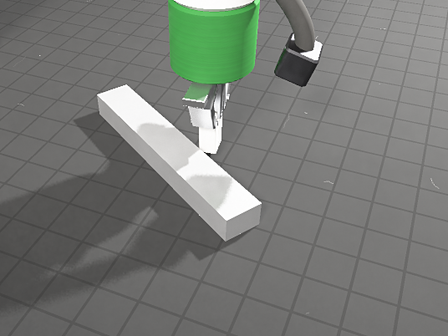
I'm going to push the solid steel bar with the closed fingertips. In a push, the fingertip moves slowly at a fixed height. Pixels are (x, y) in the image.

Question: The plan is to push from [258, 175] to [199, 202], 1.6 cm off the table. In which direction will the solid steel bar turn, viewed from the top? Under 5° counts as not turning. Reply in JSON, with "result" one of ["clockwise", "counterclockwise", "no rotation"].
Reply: {"result": "clockwise"}
